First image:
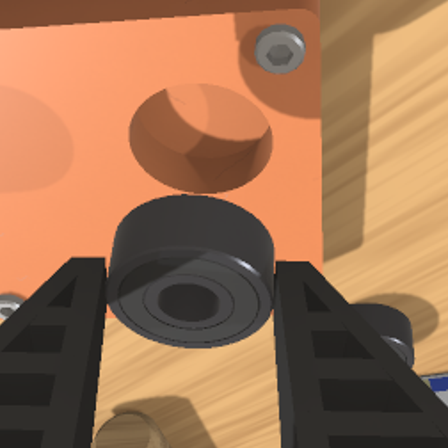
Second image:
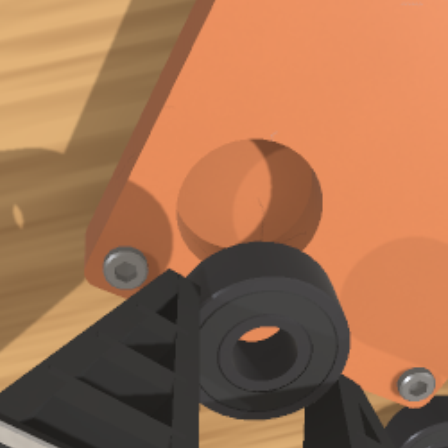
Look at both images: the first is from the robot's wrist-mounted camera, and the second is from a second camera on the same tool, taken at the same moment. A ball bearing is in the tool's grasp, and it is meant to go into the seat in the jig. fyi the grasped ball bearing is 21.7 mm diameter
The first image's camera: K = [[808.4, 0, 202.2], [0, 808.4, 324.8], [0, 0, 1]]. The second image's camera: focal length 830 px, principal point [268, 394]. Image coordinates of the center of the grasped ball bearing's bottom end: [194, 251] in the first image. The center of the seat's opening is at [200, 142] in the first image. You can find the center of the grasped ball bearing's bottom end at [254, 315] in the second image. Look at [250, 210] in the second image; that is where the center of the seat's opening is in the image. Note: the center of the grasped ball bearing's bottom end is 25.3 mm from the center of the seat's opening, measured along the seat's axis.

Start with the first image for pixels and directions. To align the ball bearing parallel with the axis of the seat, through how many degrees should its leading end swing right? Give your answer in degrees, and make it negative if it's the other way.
0
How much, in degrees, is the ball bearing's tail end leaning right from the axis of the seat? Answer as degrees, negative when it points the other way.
0
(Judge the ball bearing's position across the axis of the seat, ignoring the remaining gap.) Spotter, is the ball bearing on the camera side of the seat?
Yes
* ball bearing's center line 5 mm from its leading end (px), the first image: [191, 280]
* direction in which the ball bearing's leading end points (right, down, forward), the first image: [0.07, -0.81, 0.58]
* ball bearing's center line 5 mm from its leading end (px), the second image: [260, 337]
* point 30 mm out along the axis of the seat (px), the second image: [283, 318]
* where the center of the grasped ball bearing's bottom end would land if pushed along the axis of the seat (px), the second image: [231, 225]
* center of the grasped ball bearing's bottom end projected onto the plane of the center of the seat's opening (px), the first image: [206, 125]
